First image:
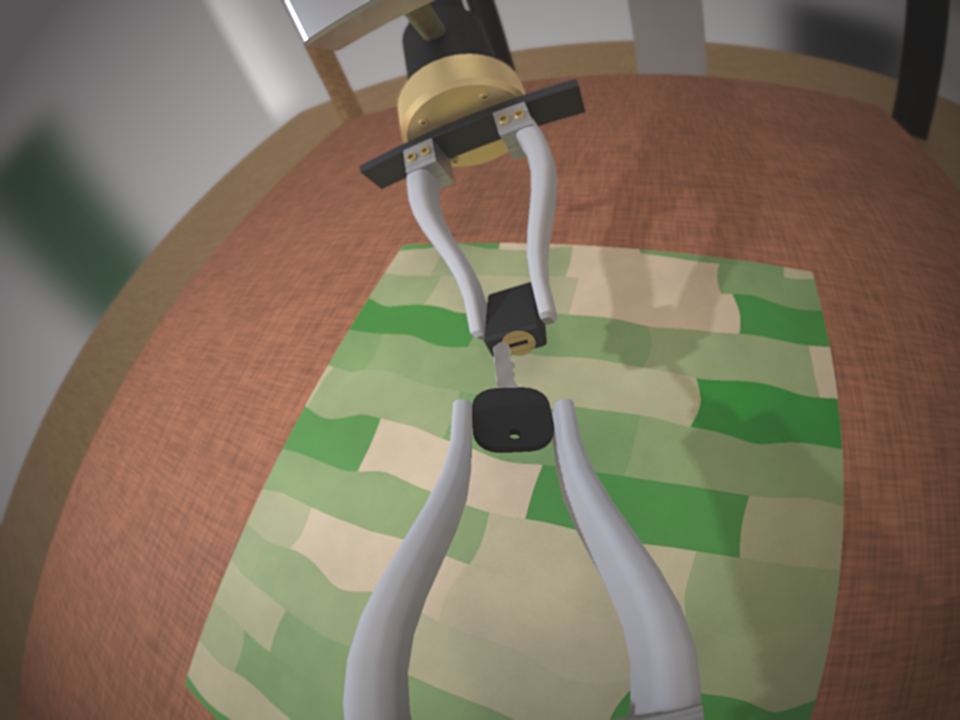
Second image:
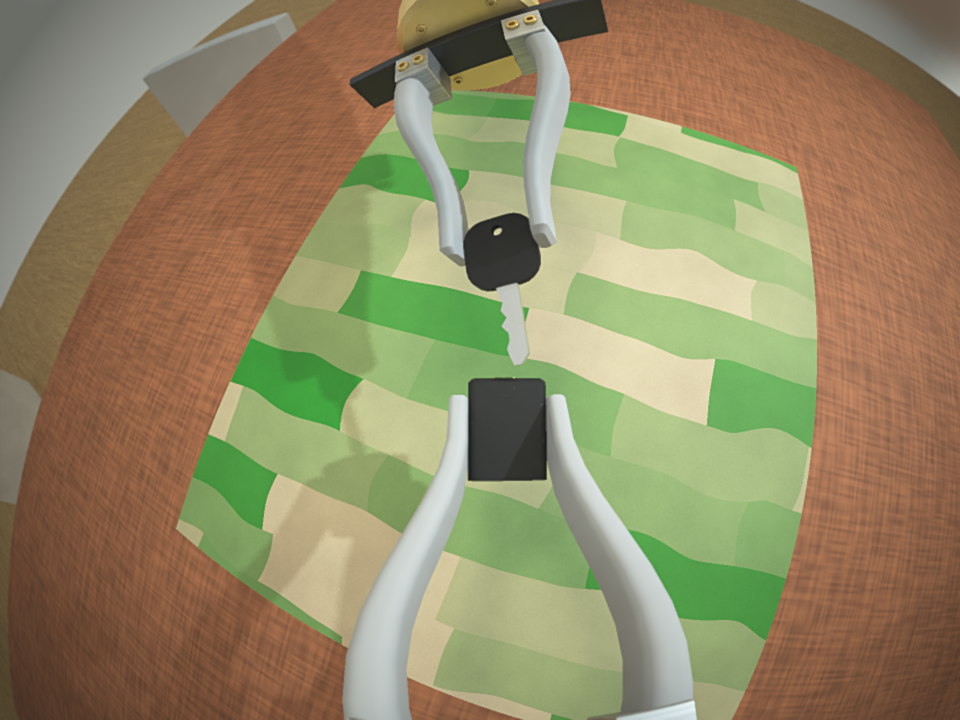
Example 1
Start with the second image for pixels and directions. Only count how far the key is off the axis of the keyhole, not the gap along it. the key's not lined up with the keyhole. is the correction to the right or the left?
to the left
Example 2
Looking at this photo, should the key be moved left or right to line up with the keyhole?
It should be moved left.
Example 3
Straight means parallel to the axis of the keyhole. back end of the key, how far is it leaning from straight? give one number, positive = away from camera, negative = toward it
-3°
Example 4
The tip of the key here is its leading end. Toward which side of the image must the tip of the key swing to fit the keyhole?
Left
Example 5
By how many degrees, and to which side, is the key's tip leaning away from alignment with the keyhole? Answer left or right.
7 degrees, right
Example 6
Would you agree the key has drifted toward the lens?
Yes
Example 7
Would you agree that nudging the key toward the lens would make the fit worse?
Yes
